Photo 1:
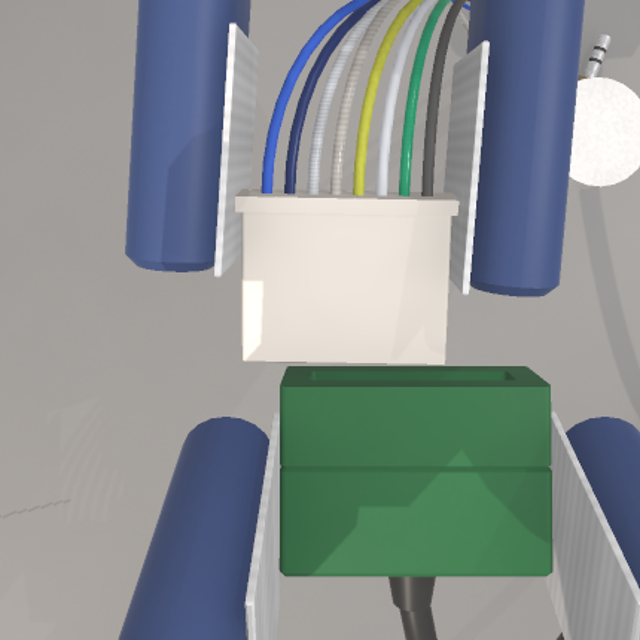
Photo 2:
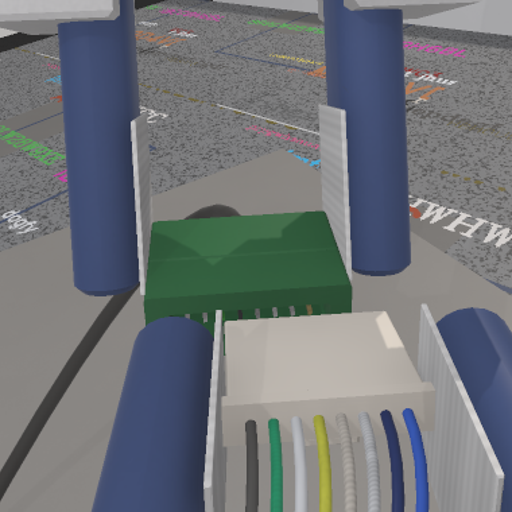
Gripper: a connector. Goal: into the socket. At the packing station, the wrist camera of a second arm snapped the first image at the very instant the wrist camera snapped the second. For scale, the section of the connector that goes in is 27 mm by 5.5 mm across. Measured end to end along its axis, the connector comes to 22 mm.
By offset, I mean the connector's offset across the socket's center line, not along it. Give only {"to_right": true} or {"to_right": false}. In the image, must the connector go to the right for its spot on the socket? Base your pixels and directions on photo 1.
{"to_right": true}
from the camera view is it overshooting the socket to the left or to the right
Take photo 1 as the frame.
to the left
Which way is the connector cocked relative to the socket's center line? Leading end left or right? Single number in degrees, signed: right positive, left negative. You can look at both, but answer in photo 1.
-2
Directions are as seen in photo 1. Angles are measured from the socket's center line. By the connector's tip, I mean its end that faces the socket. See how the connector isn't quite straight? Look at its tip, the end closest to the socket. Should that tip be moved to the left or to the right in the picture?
Right
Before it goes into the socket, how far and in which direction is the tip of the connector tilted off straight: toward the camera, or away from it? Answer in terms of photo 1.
12° away from the camera
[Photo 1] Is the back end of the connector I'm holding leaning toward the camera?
Yes.
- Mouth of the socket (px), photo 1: x=411, y=375
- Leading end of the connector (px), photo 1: x=343, y=356
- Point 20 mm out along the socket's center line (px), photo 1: x=410, y=228
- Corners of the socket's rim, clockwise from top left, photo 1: x=311, y=371, x=507, y=371, x=517, y=380, x=309, y=380
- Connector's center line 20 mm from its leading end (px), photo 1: x=346, y=212
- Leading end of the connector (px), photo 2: x=306, y=330
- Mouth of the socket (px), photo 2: x=250, y=323
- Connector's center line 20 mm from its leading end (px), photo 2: x=326, y=407
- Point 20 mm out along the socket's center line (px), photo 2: x=261, y=421
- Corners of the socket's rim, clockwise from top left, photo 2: x=167, y=315, x=330, y=303, x=329, y=330, x=169, y=343
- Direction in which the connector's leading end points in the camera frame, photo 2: [-0.06, -0.19, 0.98]
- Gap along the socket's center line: 2.5 mm
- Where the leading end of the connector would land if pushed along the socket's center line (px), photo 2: x=303, y=319
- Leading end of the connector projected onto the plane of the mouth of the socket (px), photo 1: x=343, y=375
